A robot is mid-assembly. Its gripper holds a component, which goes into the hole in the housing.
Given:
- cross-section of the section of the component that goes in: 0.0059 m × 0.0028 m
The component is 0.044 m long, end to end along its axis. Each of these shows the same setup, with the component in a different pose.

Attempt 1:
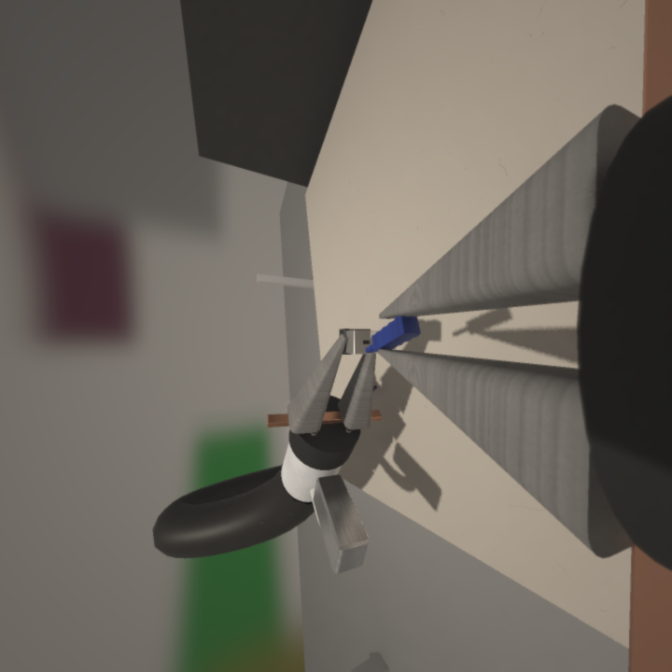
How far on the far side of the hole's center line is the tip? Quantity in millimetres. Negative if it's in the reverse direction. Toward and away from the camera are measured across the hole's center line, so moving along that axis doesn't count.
-5.4
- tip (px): (369, 350)
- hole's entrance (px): (367, 342)

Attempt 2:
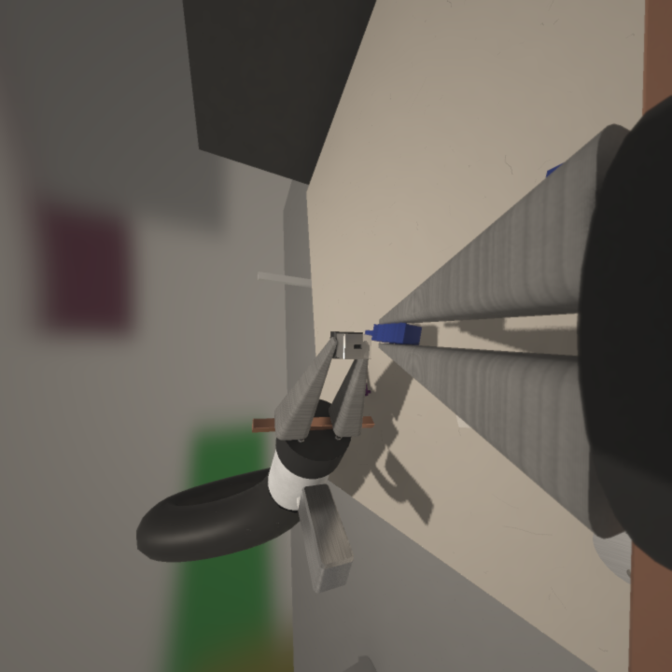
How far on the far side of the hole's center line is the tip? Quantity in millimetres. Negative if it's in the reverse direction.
3.4
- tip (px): (368, 333)
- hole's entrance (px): (358, 346)
